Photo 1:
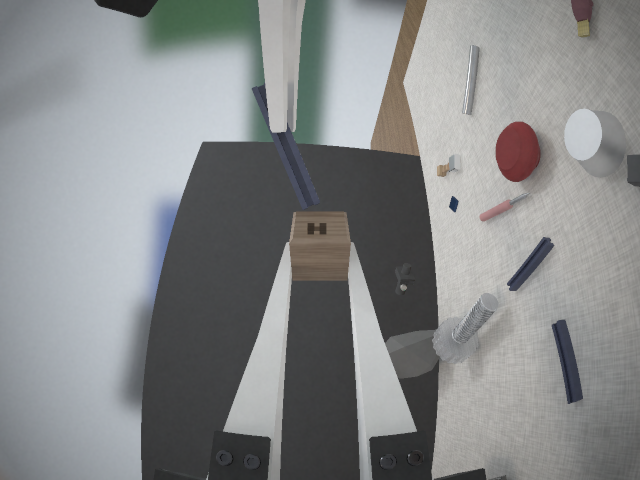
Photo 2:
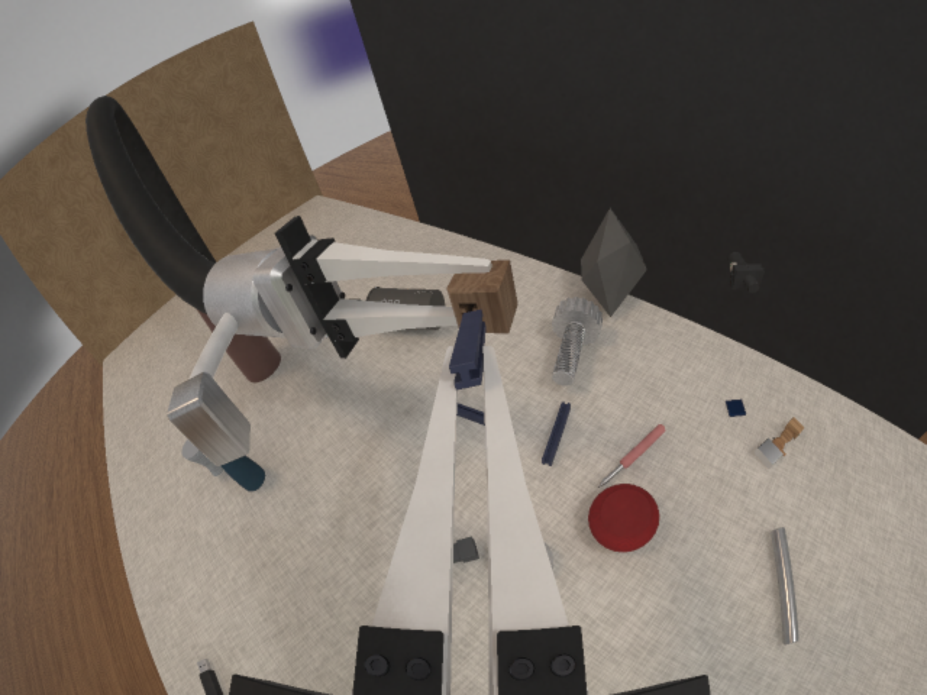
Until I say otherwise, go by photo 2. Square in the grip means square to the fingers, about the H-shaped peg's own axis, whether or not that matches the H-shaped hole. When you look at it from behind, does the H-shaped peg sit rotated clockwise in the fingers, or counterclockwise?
counterclockwise
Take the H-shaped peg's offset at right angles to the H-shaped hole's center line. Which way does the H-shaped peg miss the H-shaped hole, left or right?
right
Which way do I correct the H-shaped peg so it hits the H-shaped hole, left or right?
left
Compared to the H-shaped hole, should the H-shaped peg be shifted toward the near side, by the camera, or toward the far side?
Toward the far side, 5 mm.
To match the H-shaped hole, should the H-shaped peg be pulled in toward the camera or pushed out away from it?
Pushed out
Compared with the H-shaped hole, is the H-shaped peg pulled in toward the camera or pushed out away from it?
Pulled in
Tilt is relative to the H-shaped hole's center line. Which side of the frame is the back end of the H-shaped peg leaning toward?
Right
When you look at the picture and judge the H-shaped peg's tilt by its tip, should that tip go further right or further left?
The tip should go further right.
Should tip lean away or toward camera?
toward
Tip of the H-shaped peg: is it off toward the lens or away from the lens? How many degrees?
Away from the lens, 27°
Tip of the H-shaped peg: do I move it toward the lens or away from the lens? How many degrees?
Toward the lens, 27°
